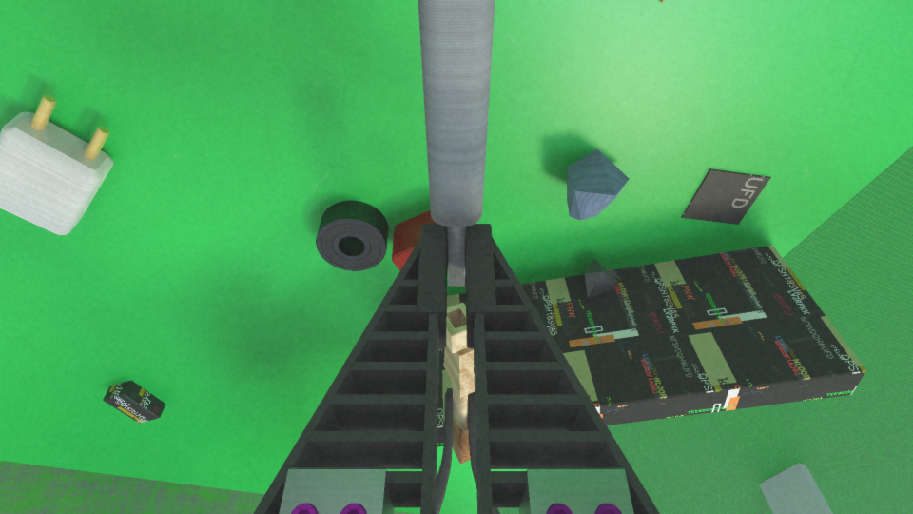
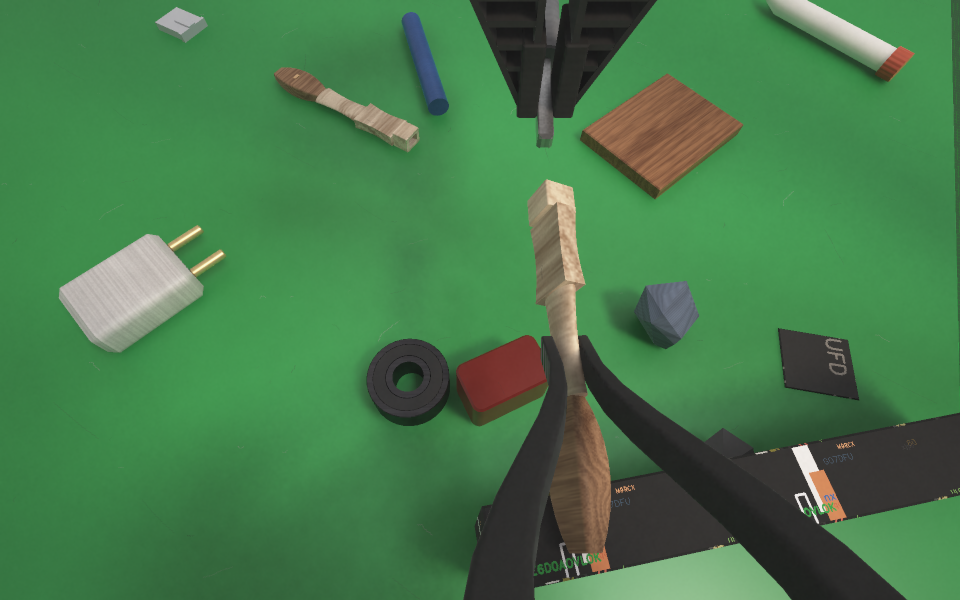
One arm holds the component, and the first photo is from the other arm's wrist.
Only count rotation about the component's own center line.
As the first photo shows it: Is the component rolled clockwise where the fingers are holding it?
No
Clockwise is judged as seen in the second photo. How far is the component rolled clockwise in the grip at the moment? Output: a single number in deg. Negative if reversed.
25
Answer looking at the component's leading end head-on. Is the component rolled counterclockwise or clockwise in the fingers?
Counterclockwise
